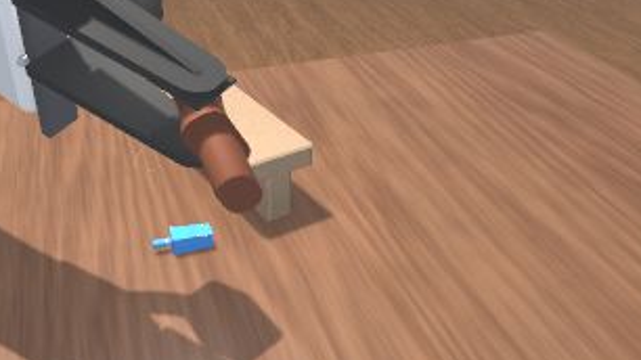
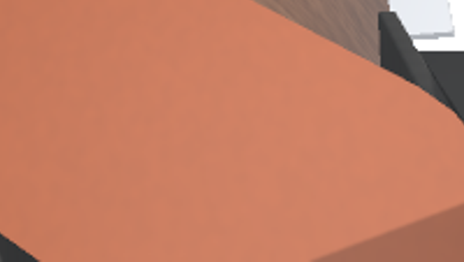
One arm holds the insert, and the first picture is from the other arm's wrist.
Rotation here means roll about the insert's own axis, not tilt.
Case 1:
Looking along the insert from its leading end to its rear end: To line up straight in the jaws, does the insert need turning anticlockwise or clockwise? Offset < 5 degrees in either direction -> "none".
Clockwise
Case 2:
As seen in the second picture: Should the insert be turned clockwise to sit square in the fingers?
No
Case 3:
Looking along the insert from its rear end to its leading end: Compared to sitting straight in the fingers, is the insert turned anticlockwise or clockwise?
Clockwise
